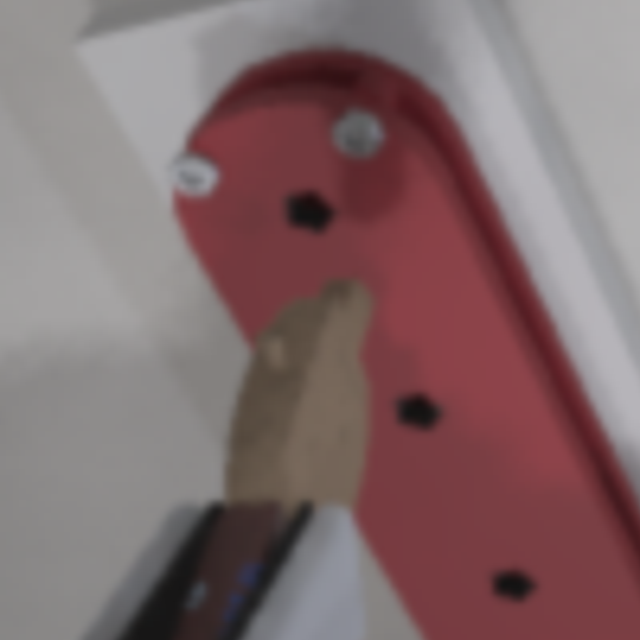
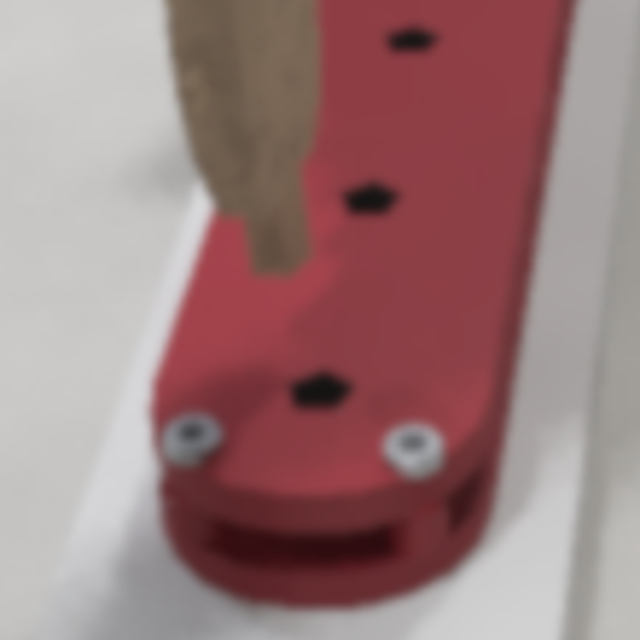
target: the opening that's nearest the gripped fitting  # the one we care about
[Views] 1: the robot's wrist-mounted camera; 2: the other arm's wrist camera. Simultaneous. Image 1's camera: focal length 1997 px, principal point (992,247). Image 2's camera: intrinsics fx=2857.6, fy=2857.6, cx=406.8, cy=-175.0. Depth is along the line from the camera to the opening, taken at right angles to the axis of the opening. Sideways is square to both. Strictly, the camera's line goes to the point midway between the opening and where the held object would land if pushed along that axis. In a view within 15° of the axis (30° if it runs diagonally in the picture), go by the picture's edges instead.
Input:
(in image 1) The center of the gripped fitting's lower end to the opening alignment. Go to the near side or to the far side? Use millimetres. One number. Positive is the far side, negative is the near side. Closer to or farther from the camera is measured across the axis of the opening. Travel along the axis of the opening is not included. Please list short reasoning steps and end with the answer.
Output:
Image 1: tip at (346,295), opening at (309,211)
Image 2: tip at (279,261), opening at (320,391)
Let g be the gap along the axis, d the offset away from image 1's camera, and s the offset to the right in image 1
s ≈ 7.1 mm
In image 1 it looks 6.9 mm out along the axis: 0.61 g + 0.8 d - 0.02 s = 6.9
In image 2 it looks -2.6 mm across the axis (right is positive): 0.81 d - 0.58 s = -2.6
Solving: g = 9.1 mm, d = 1.9 mm
=> -1.9
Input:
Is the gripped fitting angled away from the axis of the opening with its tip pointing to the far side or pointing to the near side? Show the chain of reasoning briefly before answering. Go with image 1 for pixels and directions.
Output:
Tip at (346,295)
30 mm back along its center line: (290,475)
If it were straight, that would be at (273,477)
The difference has a component of 7.4 px to the near side
At about 7.6 px/mm, that's 7.4 / 7.6 = 1.0 mm
Its tail end leans asin(1.0 / 30) = 2° that way, so its tip points to the far side
=> Far side
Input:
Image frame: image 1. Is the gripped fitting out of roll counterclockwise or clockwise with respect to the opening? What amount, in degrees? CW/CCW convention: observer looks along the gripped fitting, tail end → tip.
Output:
Hard to tell from this view: probably between 14° clockwise and 14° counterclockwise. A closer look or another angle would help.
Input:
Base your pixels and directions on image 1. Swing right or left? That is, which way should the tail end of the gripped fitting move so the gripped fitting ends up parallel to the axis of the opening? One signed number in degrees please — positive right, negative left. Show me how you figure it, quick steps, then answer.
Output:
Tip at (346,295)
30 mm back along its center line: (290,475)
If it were straight, that would be at (273,477)
The difference has a component of 14.5 px right
At about 10.8 px/mm, that's 14.5 / 10.8 = 1.3 mm
Its tail end leans asin(1.3 / 30) = 2° that way, so its tip points left
=> -2
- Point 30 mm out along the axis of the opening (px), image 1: (232,379)
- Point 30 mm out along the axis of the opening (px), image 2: (297,100)
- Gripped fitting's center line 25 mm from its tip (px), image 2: (243,16)
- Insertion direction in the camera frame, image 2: [0.05, 0.89, 0.44]
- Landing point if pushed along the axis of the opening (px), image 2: (287,347)
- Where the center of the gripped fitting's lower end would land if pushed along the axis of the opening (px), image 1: (366,247)
